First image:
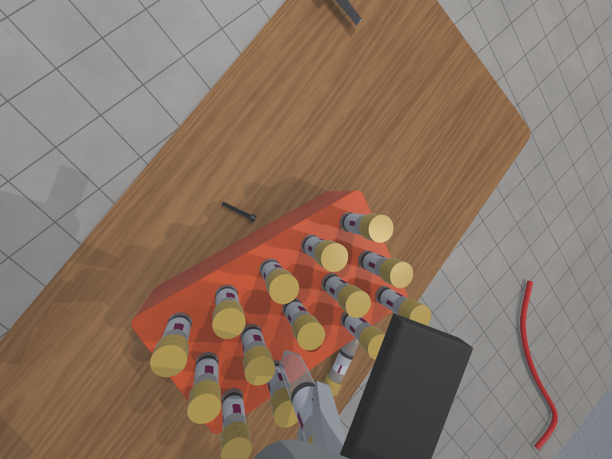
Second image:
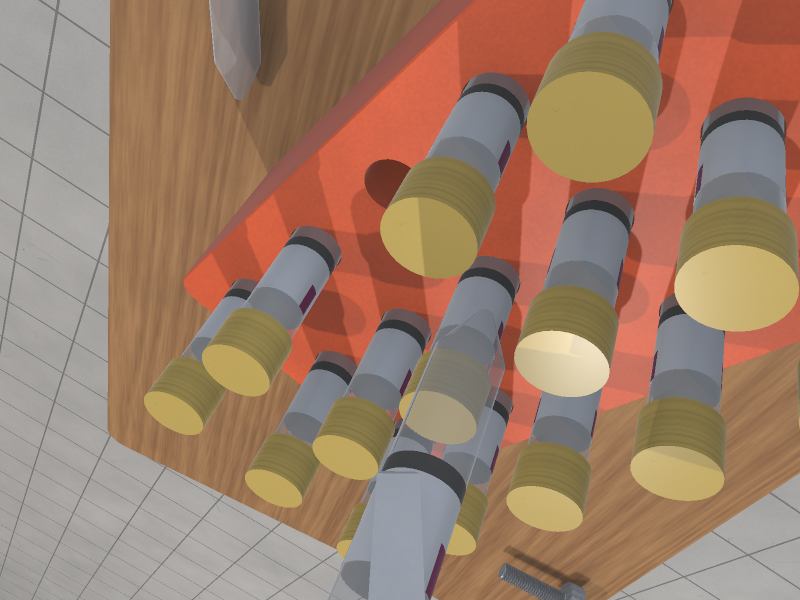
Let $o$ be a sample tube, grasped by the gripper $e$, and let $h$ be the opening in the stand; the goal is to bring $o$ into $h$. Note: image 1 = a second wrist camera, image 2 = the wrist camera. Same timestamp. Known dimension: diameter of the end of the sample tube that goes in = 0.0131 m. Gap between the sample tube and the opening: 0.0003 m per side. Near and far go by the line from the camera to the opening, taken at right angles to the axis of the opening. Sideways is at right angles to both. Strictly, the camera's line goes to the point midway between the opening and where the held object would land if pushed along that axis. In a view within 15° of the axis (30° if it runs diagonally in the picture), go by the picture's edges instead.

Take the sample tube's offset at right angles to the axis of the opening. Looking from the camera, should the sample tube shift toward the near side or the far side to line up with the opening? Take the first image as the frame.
Far side

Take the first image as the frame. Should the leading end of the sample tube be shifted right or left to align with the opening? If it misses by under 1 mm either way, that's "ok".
Right

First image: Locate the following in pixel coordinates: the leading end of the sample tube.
(286, 353)

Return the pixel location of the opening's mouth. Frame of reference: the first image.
(312, 343)

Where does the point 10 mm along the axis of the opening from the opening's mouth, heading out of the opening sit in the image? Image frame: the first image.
(317, 350)

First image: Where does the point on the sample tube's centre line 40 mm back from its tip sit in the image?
(306, 400)

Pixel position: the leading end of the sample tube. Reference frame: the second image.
(485, 315)

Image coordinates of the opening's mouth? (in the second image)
(393, 186)

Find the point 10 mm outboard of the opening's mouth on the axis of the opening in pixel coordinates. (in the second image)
(377, 213)

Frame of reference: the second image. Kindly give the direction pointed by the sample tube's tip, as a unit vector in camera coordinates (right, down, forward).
[0.33, -0.66, 0.67]

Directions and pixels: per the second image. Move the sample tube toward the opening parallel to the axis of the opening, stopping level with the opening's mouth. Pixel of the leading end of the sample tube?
(519, 223)

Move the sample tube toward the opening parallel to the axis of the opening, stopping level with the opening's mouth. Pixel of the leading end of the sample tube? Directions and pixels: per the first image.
(276, 330)
